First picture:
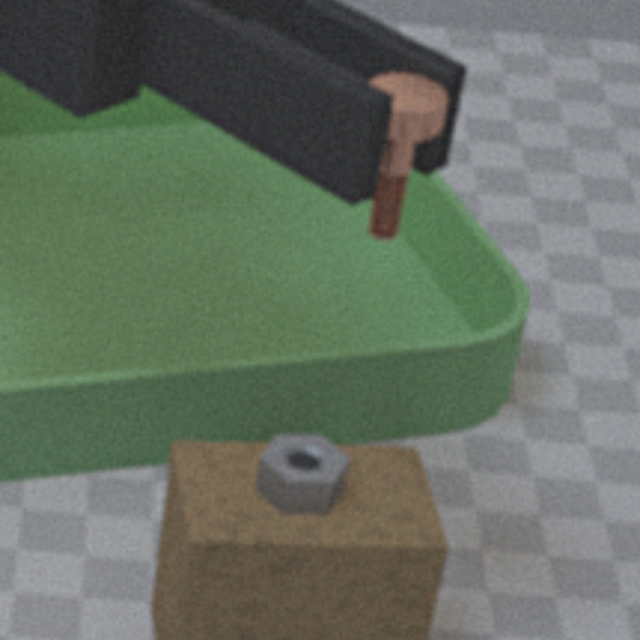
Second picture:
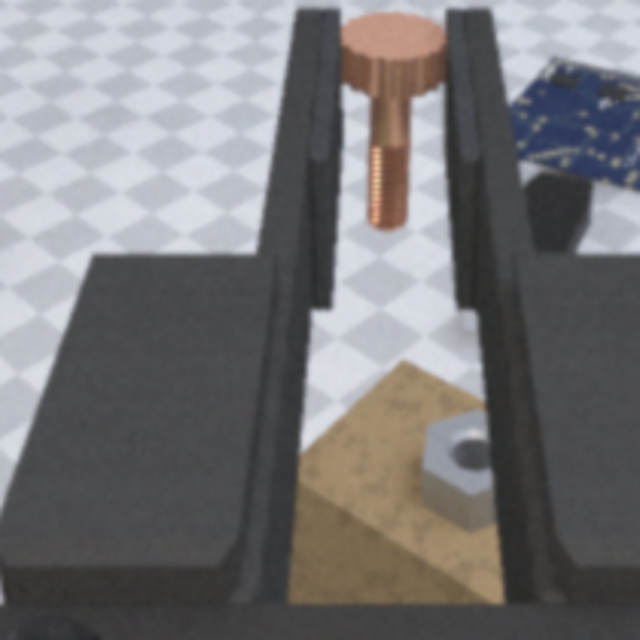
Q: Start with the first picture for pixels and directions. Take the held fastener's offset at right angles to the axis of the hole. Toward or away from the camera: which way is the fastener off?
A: Away from the camera
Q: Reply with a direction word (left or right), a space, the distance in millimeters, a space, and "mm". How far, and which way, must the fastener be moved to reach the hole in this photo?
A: left 5.6 mm
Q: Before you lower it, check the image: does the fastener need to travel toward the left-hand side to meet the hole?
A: Yes
